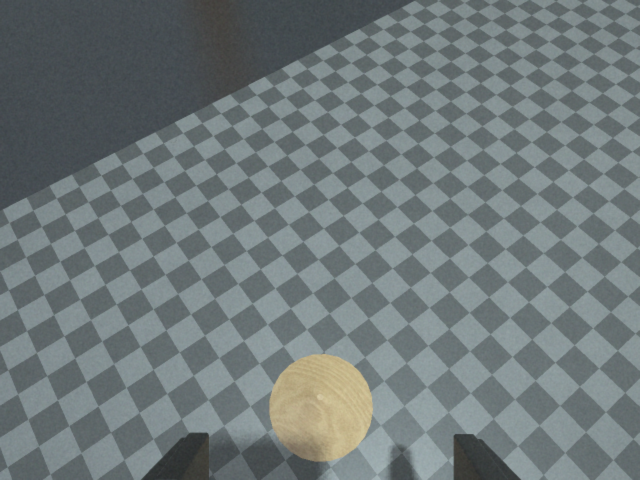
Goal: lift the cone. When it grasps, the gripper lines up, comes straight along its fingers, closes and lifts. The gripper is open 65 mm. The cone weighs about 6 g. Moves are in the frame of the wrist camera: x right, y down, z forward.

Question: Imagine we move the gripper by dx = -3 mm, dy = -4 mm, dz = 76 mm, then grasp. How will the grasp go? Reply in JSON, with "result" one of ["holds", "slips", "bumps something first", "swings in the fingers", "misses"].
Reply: {"result": "misses"}

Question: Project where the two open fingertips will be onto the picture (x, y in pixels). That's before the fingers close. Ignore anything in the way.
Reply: [243, 374] and [395, 374]

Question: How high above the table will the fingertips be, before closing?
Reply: 22 mm
